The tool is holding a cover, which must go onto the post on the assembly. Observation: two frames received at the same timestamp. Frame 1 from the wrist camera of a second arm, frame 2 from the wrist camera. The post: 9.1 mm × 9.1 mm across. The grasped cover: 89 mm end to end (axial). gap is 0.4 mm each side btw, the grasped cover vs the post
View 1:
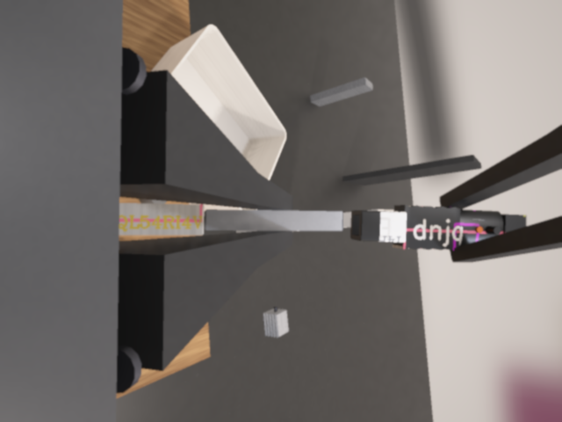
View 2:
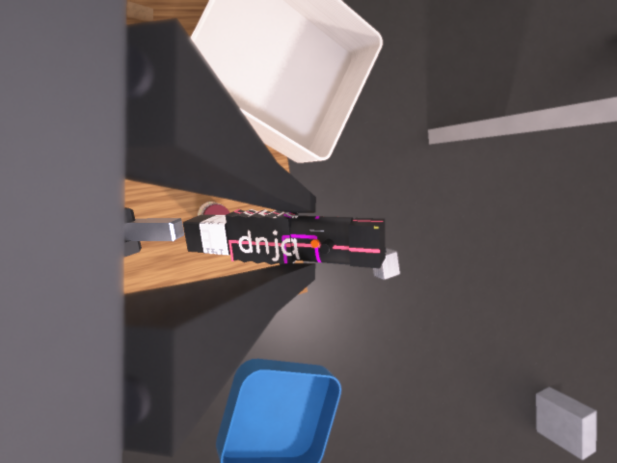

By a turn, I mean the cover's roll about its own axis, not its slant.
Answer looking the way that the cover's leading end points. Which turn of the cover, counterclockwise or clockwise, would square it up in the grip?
clockwise
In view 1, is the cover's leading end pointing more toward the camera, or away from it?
toward
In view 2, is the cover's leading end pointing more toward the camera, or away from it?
away
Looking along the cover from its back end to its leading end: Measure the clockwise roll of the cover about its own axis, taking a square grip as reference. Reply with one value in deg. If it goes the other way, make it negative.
-18.2
